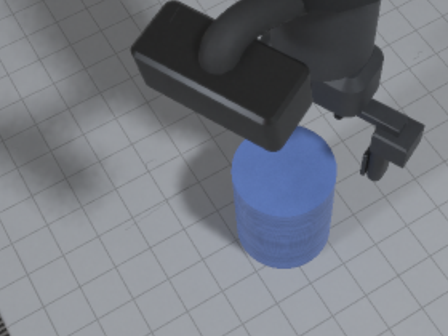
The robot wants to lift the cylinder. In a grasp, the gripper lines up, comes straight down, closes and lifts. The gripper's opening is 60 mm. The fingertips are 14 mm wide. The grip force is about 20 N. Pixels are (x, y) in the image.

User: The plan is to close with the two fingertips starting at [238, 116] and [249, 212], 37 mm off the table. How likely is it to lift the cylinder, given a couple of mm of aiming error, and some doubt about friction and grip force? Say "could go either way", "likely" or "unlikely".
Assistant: unlikely
